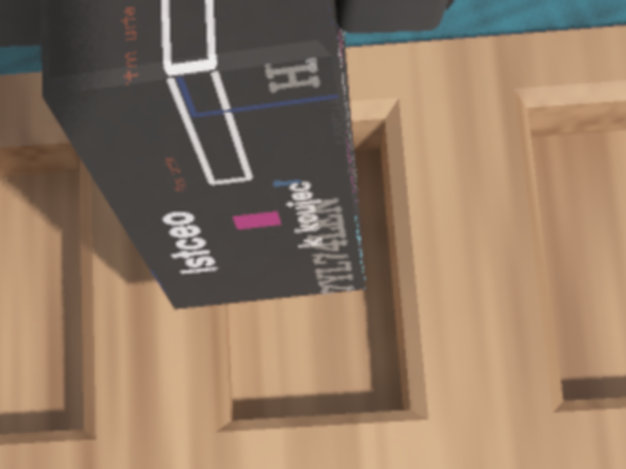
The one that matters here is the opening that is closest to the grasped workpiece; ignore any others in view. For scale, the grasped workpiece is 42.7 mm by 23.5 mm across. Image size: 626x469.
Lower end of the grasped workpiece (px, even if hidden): (260, 145)
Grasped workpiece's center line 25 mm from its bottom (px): (227, 32)
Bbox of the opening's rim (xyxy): [215, 111, 412, 417]
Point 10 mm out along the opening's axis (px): (311, 229)
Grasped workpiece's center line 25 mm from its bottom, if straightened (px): (253, 30)
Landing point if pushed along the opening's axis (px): (263, 198)

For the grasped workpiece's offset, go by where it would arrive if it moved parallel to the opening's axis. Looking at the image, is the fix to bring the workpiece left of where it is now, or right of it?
The fix is to bring it right.

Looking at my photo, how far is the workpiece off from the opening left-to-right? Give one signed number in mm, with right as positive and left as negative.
-6.3 mm

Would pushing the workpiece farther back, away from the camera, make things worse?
Yes

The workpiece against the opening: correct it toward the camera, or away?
toward the camera

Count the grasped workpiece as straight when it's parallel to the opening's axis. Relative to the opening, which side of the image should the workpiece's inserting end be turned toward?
Left

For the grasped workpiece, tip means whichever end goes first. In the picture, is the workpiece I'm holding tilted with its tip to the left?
No

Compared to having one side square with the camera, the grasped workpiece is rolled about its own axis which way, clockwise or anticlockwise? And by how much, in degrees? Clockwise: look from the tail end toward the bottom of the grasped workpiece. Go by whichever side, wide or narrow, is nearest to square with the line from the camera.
Clockwise, 12°
